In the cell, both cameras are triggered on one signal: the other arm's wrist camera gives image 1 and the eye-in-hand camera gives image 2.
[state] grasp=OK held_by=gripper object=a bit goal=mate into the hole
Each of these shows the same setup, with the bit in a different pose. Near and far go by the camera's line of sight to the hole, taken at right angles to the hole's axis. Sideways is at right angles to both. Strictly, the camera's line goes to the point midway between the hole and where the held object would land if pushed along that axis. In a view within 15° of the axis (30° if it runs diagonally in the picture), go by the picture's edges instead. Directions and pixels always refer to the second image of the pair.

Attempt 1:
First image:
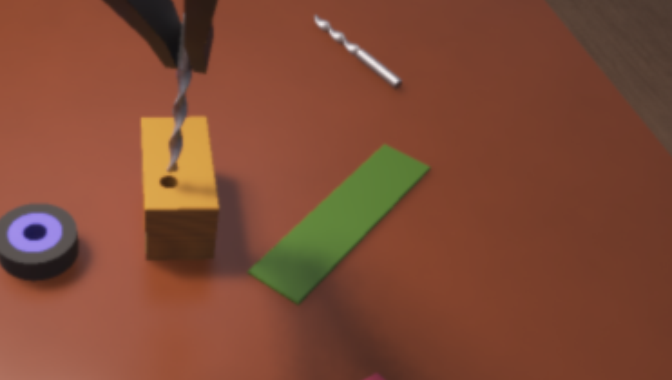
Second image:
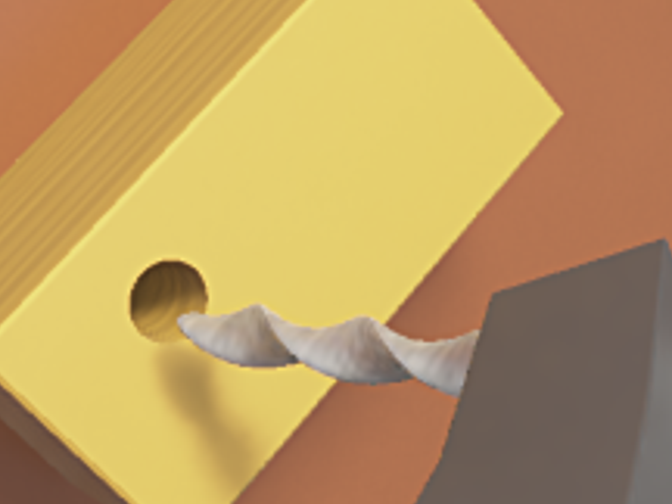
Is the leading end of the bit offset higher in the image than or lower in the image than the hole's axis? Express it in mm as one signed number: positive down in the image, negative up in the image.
1.1
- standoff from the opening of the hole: 6.2 mm

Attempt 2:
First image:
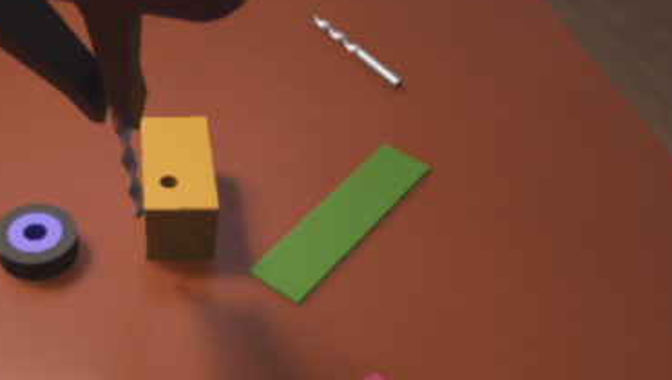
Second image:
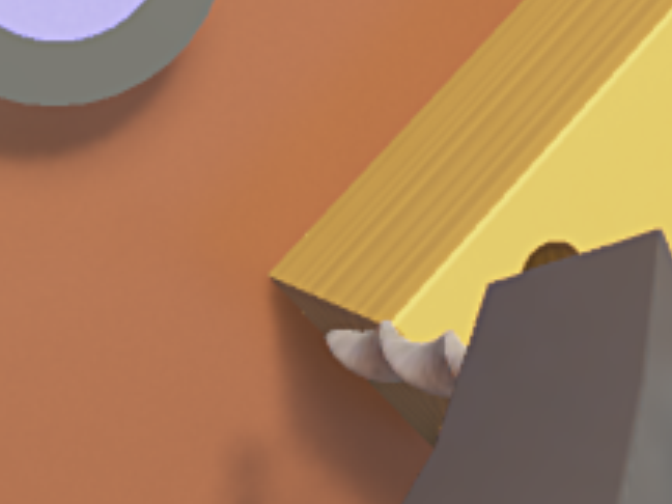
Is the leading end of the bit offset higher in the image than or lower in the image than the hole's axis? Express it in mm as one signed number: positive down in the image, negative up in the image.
11.8
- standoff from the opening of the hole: 0.4 mm

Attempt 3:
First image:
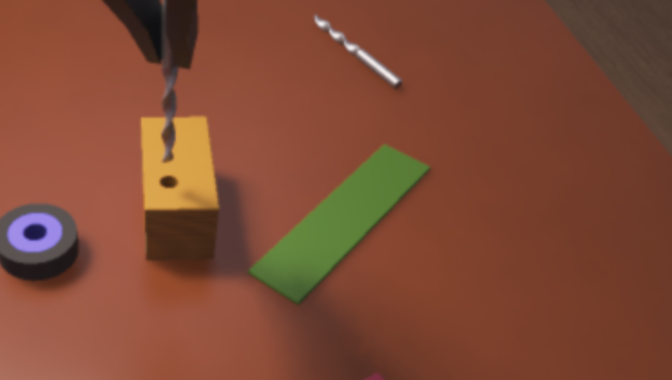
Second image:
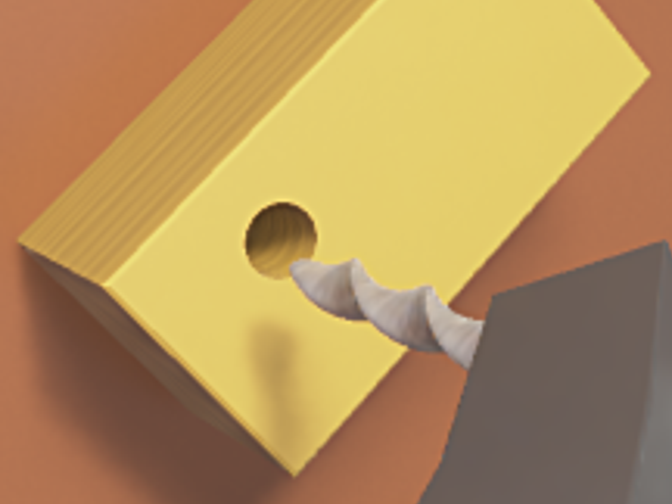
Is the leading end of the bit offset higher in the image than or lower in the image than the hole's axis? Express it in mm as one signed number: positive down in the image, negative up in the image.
1.7
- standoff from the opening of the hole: 12.4 mm
